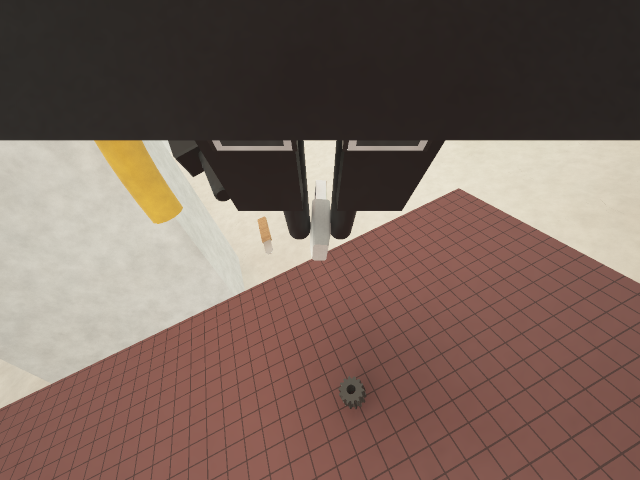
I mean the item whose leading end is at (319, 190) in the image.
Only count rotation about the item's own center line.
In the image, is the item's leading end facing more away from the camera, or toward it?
Away
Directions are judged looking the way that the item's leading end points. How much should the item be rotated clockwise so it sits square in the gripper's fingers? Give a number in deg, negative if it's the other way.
-5
